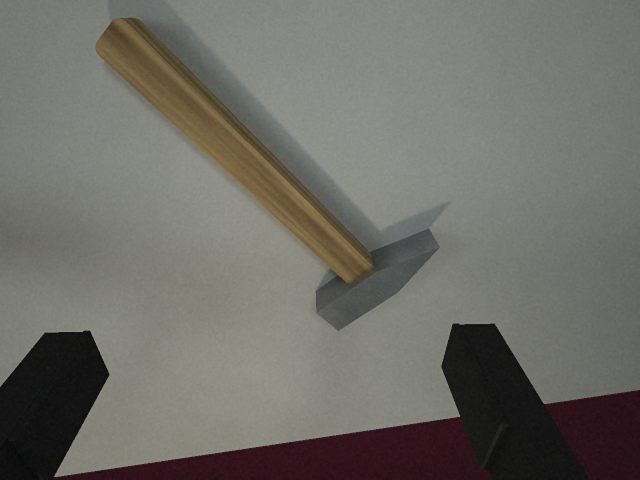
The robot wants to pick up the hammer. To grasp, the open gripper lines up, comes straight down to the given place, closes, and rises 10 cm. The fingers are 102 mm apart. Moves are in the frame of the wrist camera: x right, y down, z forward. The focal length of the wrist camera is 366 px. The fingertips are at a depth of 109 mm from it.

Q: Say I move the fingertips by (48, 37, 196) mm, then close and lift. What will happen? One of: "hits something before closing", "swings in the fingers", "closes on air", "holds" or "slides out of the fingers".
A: slides out of the fingers
